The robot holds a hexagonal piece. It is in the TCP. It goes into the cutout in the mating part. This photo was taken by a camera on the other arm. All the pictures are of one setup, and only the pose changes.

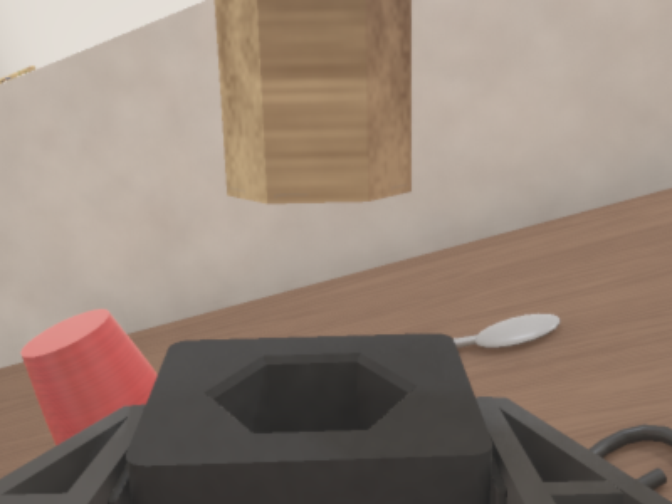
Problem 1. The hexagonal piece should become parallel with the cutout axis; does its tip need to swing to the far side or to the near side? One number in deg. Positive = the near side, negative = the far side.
-6
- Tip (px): [319, 193]

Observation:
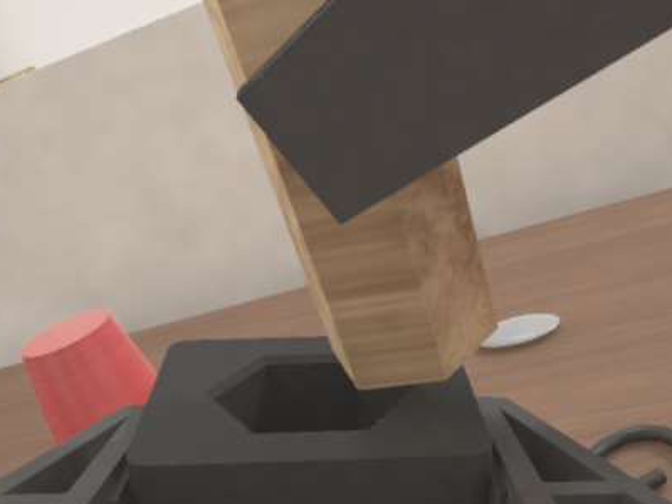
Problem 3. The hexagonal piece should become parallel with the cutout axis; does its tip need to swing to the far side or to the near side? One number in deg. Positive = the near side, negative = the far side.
11
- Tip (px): [413, 339]

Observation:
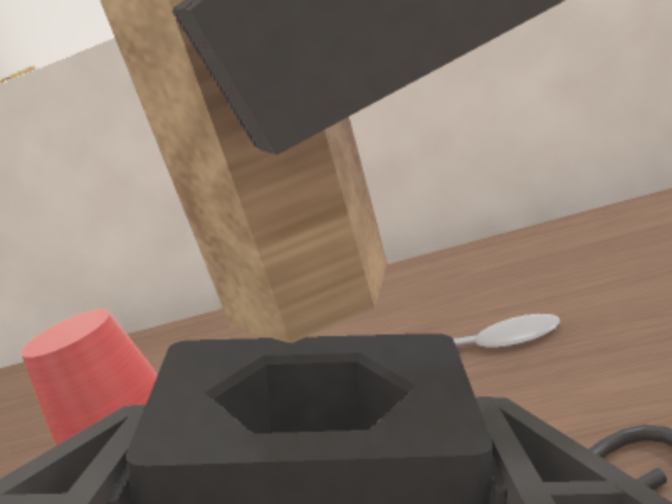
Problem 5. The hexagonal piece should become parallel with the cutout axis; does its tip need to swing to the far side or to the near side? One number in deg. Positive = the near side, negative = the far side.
11
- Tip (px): [309, 293]

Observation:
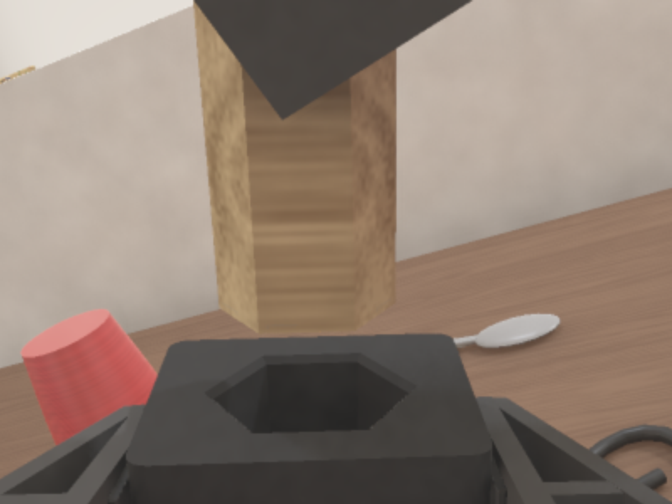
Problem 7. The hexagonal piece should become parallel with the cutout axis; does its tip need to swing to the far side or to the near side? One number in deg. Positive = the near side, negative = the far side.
0
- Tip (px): [307, 305]

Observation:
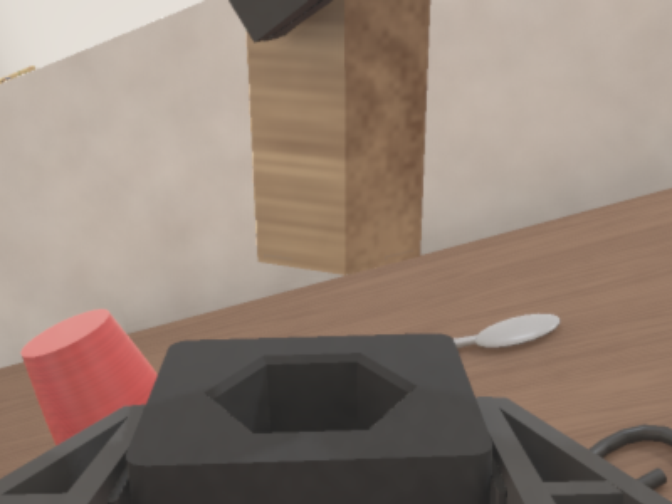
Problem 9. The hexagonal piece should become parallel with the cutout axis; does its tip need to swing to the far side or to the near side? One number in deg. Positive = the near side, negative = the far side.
3
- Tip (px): [335, 244]

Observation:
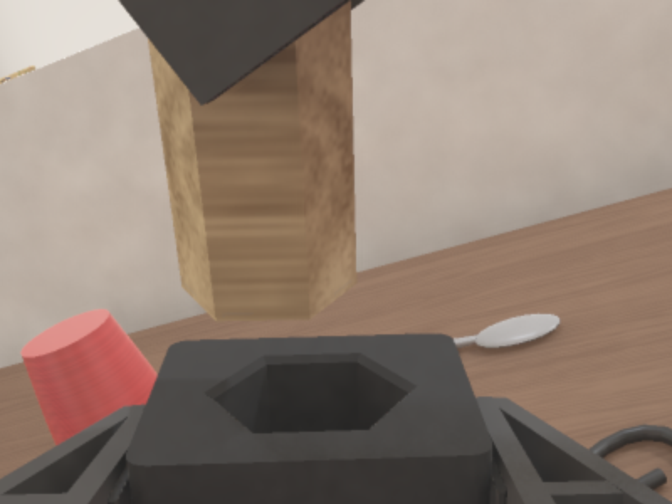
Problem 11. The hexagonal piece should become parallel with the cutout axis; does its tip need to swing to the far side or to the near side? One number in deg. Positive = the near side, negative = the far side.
7
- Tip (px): [269, 285]

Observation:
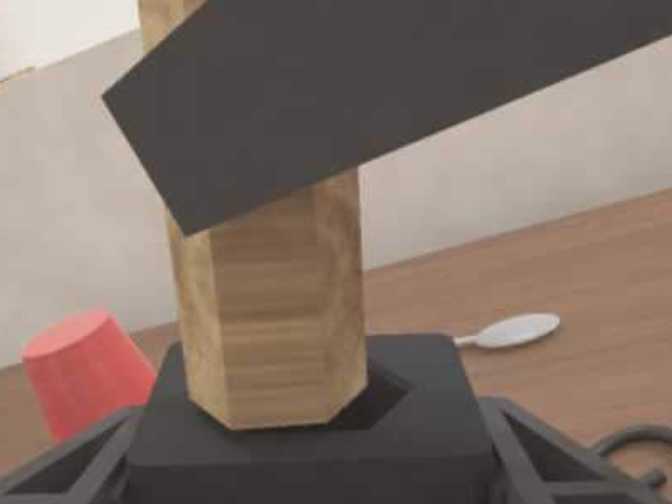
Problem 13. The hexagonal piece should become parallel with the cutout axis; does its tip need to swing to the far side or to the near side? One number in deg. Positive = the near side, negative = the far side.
0
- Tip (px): [278, 391]

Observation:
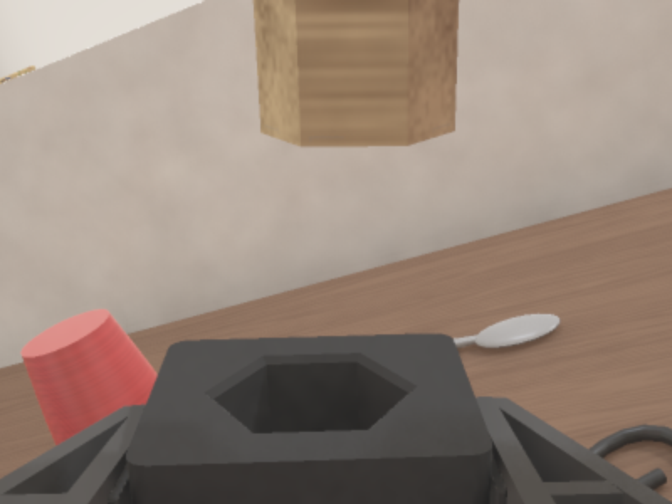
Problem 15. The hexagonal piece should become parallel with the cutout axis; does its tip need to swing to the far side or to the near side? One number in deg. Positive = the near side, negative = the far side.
0
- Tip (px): [357, 132]
